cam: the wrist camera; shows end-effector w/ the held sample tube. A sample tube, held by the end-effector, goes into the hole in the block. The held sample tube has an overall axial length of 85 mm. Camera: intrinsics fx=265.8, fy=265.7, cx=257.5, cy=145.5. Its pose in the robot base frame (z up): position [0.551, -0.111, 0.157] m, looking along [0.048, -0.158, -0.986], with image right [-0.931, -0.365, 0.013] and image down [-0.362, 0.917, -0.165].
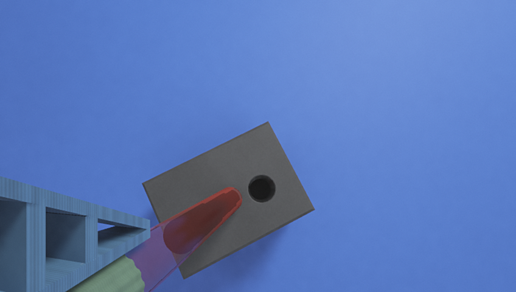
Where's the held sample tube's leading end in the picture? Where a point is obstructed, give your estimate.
(230, 198)
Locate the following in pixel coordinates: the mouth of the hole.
(261, 188)
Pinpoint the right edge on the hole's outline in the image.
(275, 188)
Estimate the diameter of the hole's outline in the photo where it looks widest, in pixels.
27 px
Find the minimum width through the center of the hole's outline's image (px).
27 px
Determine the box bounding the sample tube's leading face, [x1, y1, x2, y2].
[220, 187, 241, 209]
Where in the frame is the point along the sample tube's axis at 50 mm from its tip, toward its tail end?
(173, 240)
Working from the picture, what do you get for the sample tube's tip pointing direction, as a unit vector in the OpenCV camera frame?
[0.17, 0.00, 0.99]
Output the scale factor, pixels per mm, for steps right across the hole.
2.3
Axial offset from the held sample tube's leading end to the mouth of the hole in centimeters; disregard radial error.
Can't tell exactly from nearly end-on: roughly 0.00 to 0.50 cm. A look from the side would help.
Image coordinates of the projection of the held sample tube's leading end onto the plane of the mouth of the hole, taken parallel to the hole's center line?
(231, 198)
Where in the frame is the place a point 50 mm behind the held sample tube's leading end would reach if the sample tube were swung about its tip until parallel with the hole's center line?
(212, 205)
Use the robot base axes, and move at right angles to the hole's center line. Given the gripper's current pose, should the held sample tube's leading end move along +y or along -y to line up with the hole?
-y
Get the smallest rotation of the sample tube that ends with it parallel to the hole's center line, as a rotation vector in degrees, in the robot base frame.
[13, -6, 0]
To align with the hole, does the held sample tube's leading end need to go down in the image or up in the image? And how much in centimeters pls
up, 0.42 cm
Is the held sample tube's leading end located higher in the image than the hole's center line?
no
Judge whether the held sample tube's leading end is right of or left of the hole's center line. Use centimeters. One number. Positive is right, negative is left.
-1.30
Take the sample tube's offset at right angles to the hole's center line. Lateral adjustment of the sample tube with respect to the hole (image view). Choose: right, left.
Right
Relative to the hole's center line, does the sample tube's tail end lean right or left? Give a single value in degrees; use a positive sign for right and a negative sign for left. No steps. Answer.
-10
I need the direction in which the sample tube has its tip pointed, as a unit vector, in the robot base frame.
[-0.11, -0.22, -0.97]
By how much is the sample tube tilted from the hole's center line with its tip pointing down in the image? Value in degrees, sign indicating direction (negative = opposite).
-9
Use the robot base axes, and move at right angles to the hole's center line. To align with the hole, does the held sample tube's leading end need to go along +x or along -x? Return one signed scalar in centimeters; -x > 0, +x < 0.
1.05
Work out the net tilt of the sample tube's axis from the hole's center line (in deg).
14 deg
